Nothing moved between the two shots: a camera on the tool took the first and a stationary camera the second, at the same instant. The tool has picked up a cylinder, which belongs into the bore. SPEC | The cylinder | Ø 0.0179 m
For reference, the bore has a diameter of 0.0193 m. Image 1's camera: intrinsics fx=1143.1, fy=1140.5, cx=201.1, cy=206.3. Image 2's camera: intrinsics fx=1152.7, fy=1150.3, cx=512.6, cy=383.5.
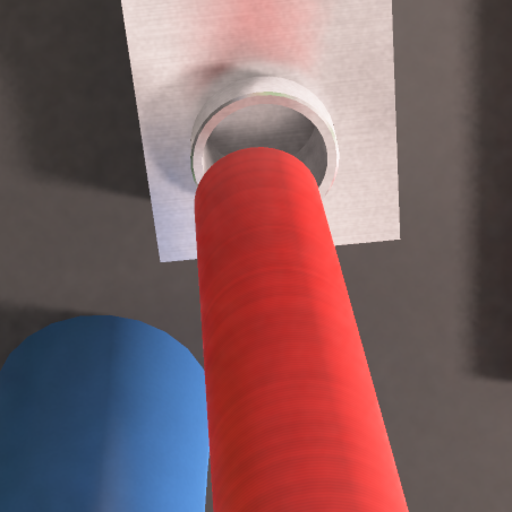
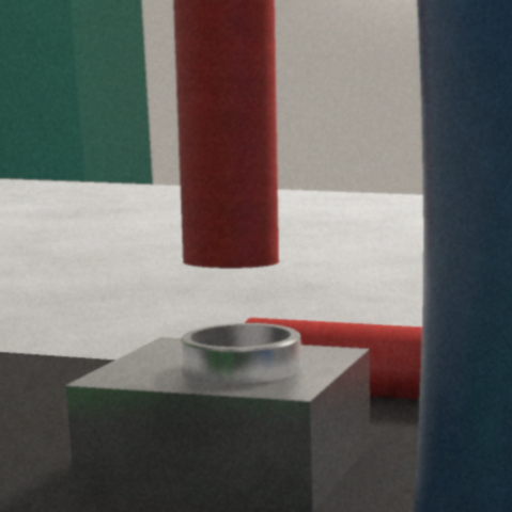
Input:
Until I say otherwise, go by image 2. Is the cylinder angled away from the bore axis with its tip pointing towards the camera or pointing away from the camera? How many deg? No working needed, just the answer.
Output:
towards, 2 degrees

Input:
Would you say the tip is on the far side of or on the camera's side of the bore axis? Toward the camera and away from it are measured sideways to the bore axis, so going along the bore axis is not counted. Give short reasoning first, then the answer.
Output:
Image 2: tip at (231, 262), bore at (240, 335)
Image 1: tip at (256, 204), bore at (264, 161)
Let g be the gap along the axis, d the offset away from image 2's camera, and s the offset to the right in image 2
s ≈ -1.2 mm
In image 2 it looks 14.1 mm out along the axis: 0.97 g + 0.23 d = 14.1
In image 1 it looks -1.8 mm across the axis (right is positive): 0.93 d + 0.36 s = -1.8
Solving: g = 14.9 mm, d = -1.5 mm
So: camera's side

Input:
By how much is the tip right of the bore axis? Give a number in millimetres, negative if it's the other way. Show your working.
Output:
Tip at (231, 262), bore at (240, 335)
Gap along the axis ≈ 14.8 mm
Pushed straight in, it lands at (234, 337)
Its miss has a component of 6.4 px left
Scale that way ≈ 5.27 px/mm
Offset = 6.4 / 5.27 = 1.2 mm
So: -1.2
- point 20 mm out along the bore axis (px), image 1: (271, 224)
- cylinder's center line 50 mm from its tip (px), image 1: (294, 427)
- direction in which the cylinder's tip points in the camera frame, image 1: [-0.04, -0.47, 0.88]
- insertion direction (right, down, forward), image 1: [0.00, -0.47, 0.88]
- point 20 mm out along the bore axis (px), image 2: (236, 233)
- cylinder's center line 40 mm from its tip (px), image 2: (225, 44)
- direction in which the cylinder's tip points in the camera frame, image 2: [-0.03, 0.97, 0.23]
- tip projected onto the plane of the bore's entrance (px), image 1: (252, 159)
